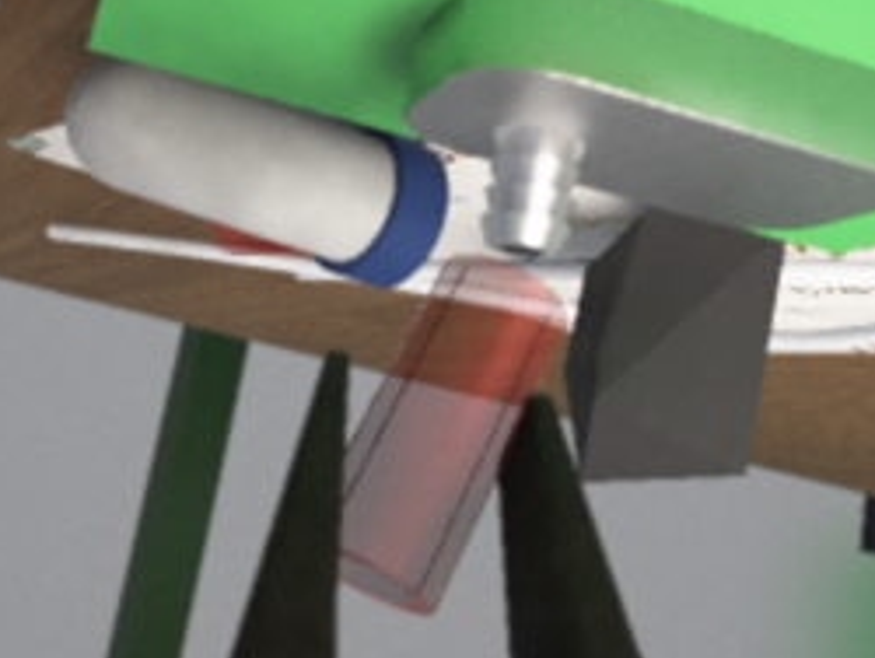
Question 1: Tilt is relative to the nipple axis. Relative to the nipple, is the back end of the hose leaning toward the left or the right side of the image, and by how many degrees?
Toward the left side, 15 degrees

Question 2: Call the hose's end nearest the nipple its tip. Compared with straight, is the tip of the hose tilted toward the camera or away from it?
The tip is tilted 15° away from the camera.

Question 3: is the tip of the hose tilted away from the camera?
yes

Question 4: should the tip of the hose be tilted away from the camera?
no

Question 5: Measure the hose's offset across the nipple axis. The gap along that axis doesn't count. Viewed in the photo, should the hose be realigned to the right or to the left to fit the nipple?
Right

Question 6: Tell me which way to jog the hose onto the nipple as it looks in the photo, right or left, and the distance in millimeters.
Right, 1.1 millimeters
